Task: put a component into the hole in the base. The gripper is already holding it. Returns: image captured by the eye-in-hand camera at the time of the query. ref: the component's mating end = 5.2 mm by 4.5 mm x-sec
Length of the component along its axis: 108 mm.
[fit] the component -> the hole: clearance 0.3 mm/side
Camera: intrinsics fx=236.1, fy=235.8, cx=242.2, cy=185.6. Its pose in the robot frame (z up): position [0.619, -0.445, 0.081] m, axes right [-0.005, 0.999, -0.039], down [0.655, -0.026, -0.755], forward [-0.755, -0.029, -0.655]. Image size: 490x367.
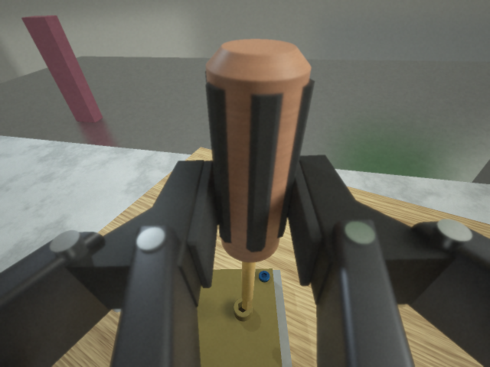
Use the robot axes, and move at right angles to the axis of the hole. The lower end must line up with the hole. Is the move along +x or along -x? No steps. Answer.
-x
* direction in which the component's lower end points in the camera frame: [-0.01, 0.76, 0.65]
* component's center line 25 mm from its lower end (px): (248, 279)
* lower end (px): (246, 305)

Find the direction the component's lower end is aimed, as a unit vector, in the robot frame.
[0.00, -0.05, -1.00]
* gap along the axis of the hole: 11 mm

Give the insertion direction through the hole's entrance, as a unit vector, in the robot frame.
[0.00, 0.00, -1.00]
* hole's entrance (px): (242, 306)
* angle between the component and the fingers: 90°

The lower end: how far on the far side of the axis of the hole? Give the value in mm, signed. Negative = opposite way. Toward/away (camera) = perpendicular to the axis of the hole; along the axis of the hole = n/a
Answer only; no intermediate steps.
-4

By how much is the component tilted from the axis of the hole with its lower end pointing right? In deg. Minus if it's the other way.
-3

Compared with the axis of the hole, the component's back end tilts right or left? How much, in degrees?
3° right
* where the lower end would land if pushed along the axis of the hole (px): (247, 314)

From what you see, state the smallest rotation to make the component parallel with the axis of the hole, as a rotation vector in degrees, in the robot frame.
[3, 0, 0]
